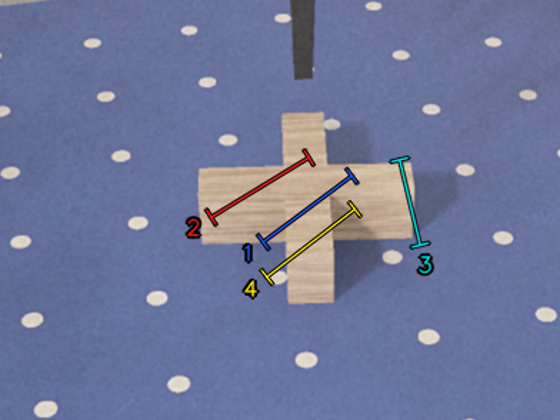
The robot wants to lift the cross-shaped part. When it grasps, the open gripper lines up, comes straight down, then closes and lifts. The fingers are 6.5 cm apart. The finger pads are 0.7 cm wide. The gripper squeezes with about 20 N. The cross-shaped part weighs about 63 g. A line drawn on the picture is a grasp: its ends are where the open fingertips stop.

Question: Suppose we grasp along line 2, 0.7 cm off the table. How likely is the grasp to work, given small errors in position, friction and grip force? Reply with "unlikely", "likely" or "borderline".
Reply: unlikely
